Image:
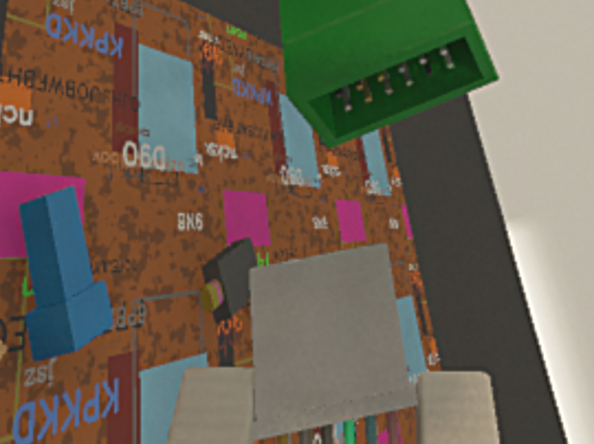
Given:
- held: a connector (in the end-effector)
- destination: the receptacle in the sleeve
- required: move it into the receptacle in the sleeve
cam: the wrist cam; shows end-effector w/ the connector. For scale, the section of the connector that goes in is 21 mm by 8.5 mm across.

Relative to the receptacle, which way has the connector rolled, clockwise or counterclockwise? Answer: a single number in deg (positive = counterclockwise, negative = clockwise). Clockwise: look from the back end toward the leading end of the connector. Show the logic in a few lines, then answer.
Across its leading end, its midline runs from (254, 270) to (387, 244)
Matched to the receptacle, that would run from (260, 271) to (384, 243)
So it's rolled about 16° clockwise
So: -16
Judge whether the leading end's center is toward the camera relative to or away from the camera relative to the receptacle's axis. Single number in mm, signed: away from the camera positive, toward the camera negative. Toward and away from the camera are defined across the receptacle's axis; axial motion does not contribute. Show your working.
Leading end at (321, 257), receptacle at (397, 89)
Gap along the axis ≈ 2.3 mm
Pushed straight in, it lands at (320, 242)
Its miss has a component of 132.4 px away from the camera
Scale that way ≈ 3.95 px/mm
Offset = 132.4 / 3.95 = 33.5 mm
So: 33.5
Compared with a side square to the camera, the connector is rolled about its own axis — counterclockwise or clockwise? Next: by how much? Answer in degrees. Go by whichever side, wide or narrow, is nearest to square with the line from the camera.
counterclockwise, 5 degrees
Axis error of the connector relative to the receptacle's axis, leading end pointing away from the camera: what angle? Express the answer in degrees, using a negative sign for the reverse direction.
-21
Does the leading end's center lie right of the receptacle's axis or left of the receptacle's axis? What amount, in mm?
left, 14.6 mm
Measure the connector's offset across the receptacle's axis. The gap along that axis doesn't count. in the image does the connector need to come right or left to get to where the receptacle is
right
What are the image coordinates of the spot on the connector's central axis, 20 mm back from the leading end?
(337, 417)
